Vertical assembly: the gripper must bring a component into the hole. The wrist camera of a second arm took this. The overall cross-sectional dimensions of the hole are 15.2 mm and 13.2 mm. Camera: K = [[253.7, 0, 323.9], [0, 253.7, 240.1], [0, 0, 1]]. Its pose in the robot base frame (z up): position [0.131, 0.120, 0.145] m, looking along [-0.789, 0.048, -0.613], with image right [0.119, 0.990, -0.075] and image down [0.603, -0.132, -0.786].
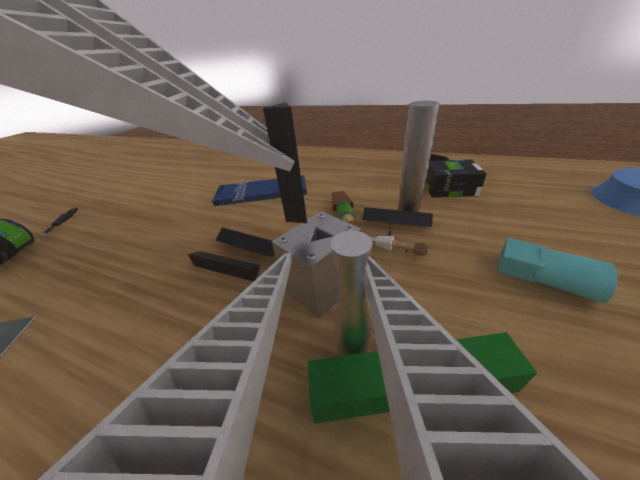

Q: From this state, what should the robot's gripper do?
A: Roll the component 31 degrees counterclockwise, as seen from its tail end. Move the component 11.6 mm right and 2.9 mm closer to the camera. Then slide it straight in.
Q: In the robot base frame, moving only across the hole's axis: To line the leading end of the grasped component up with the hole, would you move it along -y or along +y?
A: +y
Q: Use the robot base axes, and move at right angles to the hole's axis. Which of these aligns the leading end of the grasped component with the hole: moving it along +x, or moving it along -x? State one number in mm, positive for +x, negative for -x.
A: +2.9
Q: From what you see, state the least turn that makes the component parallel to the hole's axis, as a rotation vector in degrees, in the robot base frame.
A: [0, 0, 0]
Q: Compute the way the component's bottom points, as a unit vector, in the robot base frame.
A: [0.00, 0.00, -1.00]
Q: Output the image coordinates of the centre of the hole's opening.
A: (319, 234)
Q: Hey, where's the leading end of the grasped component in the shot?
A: (298, 219)
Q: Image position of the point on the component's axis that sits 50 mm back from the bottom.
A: (285, 135)
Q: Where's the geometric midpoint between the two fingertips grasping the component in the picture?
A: (293, 160)
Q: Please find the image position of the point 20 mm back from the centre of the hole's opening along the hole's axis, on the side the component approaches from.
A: (316, 207)
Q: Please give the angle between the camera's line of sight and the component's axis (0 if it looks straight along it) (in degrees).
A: 58 degrees
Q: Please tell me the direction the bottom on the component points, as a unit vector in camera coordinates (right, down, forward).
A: [0.08, 0.79, 0.61]
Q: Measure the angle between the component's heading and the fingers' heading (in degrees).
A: 56 degrees
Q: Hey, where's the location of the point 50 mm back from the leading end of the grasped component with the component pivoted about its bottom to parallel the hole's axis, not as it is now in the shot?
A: (285, 135)
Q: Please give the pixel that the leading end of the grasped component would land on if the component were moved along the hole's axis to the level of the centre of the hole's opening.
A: (301, 234)
